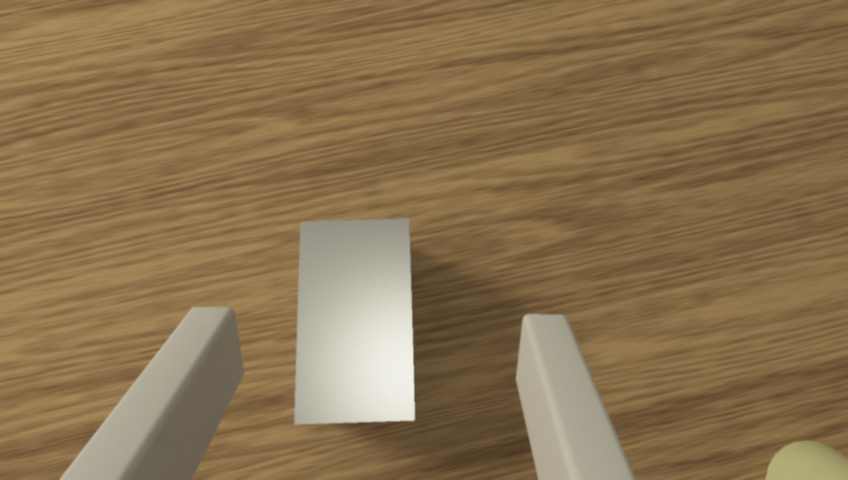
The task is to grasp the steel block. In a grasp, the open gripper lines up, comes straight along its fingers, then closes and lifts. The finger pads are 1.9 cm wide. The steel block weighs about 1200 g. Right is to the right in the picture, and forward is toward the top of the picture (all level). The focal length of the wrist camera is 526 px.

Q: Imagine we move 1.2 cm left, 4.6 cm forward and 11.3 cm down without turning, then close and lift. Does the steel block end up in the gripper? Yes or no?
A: Yes

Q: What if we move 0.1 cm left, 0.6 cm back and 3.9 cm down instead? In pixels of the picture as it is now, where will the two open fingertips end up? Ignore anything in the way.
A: [277, 372] and [492, 377]

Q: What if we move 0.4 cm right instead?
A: [257, 340] and [534, 346]
